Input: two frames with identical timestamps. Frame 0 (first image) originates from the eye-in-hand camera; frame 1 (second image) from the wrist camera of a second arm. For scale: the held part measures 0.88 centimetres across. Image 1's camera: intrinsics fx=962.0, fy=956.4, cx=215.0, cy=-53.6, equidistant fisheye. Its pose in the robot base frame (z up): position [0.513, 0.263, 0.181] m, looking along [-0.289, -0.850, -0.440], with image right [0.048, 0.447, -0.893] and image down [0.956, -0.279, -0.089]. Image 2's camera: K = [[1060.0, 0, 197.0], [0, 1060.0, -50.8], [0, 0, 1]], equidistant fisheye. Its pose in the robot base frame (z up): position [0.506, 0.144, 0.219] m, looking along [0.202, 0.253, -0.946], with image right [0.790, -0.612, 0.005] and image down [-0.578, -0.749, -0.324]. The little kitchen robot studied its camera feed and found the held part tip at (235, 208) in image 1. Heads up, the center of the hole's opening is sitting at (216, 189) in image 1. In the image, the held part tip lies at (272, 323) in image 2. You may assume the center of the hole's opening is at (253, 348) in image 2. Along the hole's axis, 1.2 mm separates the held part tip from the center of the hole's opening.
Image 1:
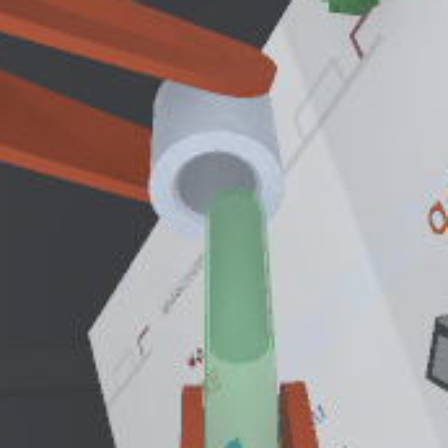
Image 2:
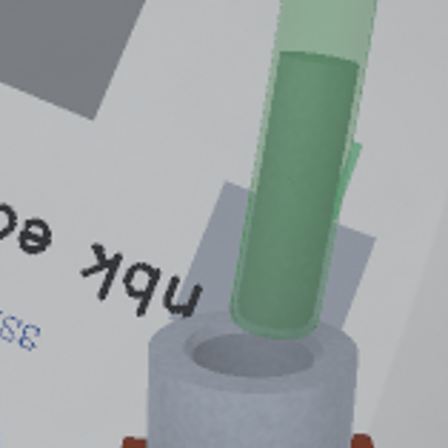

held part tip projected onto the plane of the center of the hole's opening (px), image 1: (235, 203)
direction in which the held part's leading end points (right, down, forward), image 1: [0.00, -0.45, 0.89]
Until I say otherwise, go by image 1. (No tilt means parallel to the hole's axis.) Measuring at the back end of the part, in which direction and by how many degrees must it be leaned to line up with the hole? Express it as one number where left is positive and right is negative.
-2°
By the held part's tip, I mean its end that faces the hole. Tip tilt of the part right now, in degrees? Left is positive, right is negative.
-2°
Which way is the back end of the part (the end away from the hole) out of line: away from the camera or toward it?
Away from the camera
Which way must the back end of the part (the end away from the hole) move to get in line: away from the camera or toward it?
Toward it
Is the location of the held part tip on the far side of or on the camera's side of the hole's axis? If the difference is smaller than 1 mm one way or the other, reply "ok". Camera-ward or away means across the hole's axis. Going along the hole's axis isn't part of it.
far side
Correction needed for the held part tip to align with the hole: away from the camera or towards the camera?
towards
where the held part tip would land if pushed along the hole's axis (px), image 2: (271, 334)
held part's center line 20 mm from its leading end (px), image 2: (308, 125)
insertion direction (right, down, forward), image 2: [-0.02, 1.00, 0.04]
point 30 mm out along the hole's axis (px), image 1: (223, 324)
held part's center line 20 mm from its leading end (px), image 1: (238, 309)
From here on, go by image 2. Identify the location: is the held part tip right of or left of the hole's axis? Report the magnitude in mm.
1.7 mm right
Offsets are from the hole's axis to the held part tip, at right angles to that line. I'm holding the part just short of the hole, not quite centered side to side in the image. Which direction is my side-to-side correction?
Leftward.
